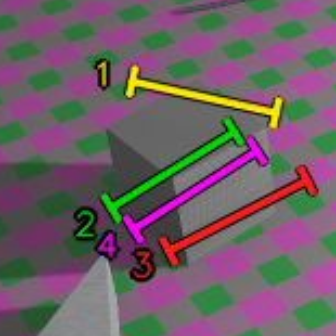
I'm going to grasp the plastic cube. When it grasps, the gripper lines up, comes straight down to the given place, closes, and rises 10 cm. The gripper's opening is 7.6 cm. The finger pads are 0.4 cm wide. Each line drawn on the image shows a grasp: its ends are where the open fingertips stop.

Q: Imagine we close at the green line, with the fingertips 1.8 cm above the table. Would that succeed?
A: Yes.
